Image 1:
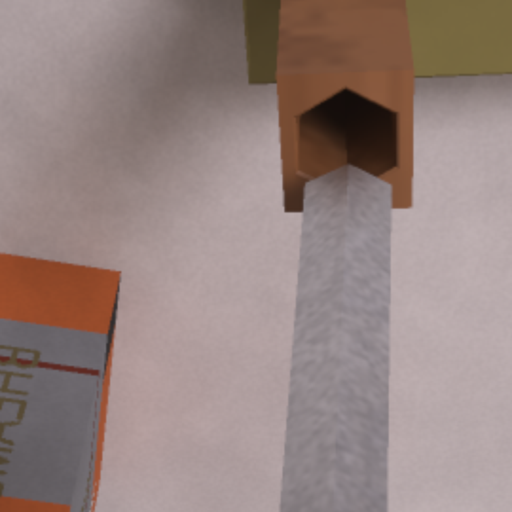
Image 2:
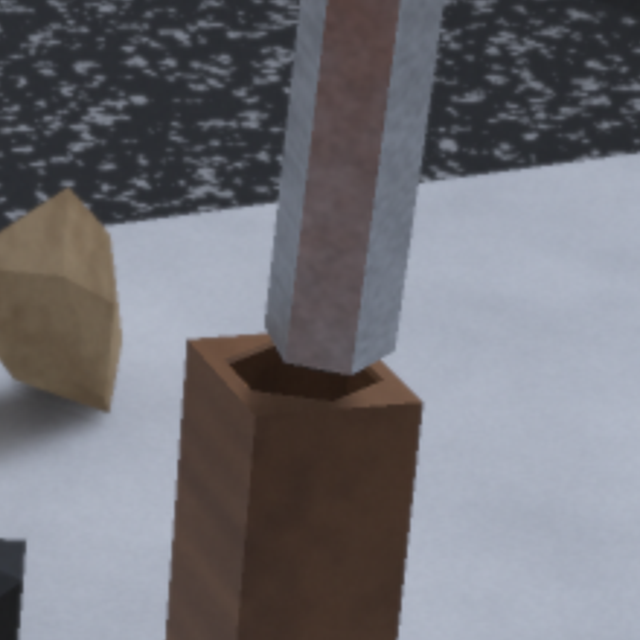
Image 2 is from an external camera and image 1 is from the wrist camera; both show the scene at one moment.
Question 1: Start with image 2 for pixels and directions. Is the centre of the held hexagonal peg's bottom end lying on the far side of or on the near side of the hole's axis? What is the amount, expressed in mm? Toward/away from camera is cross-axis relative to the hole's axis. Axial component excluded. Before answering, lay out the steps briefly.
Image 2: tip at (328, 344), hole at (303, 370)
Image 1: tip at (348, 200), hole at (346, 143)
Let g be the gap along the axis, d the offset away from image 2's camera, and s the offset to the right in image 2
s ≈ 1.5 mm
In image 2 it looks 1.8 mm out along the axis: 0.92 g + 0.38 d = 1.8
In image 1 it looks 4.9 mm out along the axis: 0.45 g - 0.82 d + 0.36 s = 4.9
Solving: g = 3.4 mm, d = -3.5 mm
Final answer: near side, 3.5 mm
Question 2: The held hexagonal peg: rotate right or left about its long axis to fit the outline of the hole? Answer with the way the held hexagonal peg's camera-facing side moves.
right
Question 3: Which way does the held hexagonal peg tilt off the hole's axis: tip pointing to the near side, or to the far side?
far side
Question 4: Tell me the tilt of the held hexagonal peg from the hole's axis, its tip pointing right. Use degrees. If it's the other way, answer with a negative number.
-1
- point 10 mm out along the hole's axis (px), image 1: (348, 198)
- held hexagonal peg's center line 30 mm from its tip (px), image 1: (336, 454)
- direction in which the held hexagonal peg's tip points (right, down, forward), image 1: [0.06, -0.78, 0.63]
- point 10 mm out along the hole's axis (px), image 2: (315, 230)
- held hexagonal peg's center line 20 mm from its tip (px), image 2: (362, 75)
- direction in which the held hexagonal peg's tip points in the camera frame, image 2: [-0.06, 0.78, 0.62]
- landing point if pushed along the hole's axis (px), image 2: (324, 391)
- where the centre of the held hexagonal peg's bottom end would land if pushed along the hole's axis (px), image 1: (347, 182)
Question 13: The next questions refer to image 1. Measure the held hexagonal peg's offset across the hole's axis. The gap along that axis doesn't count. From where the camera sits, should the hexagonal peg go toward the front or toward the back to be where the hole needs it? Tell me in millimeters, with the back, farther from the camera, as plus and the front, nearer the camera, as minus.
-3.8 mm
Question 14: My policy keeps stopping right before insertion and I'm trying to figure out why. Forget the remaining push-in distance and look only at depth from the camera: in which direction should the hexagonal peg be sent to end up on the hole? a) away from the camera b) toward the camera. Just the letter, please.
b
